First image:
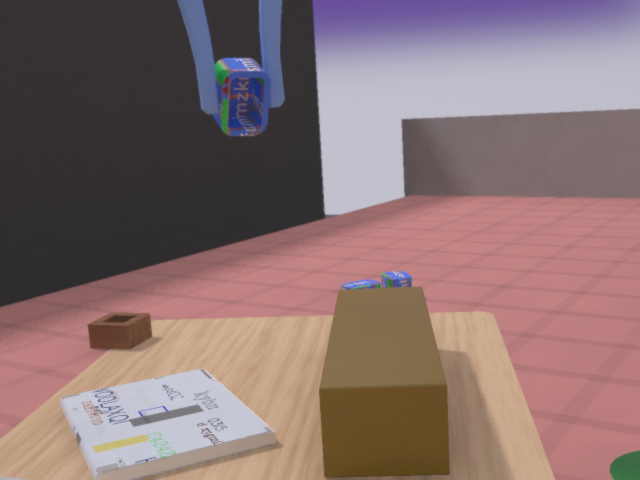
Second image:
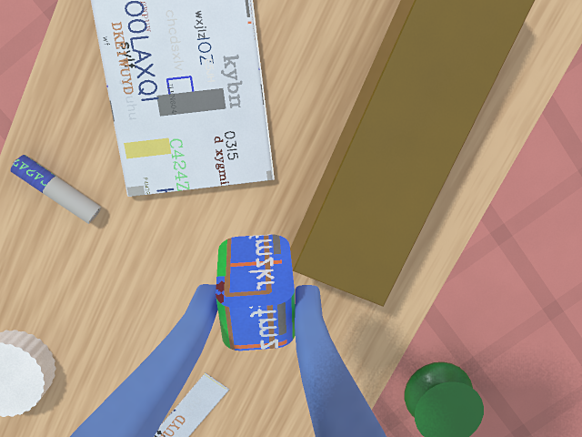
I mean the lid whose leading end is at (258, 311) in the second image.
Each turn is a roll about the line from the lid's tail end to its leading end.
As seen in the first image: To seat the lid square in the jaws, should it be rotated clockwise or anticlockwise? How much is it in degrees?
anticlockwise, 5 deg
